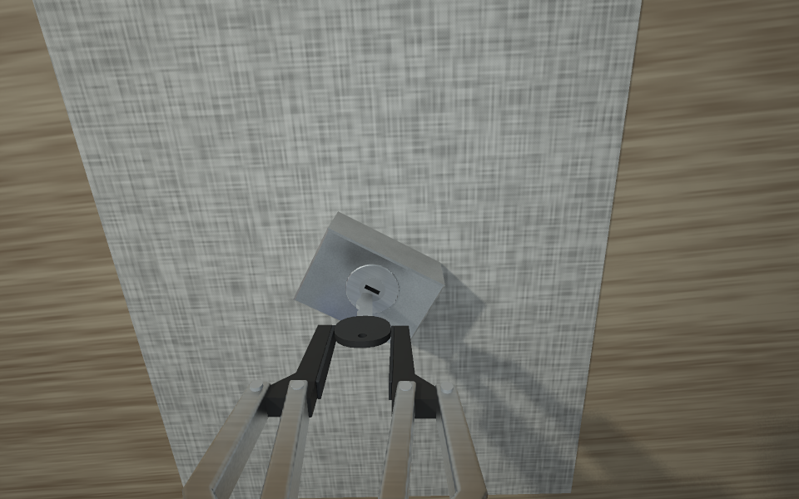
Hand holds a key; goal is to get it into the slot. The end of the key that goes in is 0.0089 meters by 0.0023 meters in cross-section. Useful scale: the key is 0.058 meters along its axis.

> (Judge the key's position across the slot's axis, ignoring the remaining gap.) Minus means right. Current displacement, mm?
3.6 mm

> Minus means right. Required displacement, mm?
-3.6 mm

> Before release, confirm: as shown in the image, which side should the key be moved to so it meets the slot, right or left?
Right

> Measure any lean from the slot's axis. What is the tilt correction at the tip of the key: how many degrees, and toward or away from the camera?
5° toward the camera

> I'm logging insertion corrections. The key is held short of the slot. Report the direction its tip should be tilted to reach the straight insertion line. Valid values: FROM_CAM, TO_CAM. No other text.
TO_CAM

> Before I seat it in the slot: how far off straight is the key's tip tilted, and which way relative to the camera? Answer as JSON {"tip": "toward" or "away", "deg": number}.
{"tip": "away", "deg": 5}

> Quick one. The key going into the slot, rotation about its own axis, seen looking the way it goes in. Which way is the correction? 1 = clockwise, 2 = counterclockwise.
1

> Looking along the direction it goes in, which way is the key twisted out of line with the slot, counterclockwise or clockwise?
It's twisted 27° counterclockwise out of line.

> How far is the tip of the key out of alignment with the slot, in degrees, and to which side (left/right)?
4 degrees, left

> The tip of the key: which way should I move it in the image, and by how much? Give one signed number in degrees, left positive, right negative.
-4°

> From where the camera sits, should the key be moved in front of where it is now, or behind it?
in front
